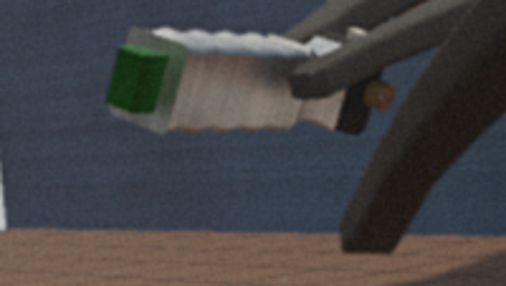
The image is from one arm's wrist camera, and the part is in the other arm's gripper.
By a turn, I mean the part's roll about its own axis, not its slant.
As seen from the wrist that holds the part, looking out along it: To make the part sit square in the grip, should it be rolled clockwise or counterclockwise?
clockwise
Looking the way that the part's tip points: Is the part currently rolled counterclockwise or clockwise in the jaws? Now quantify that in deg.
21.8° counterclockwise
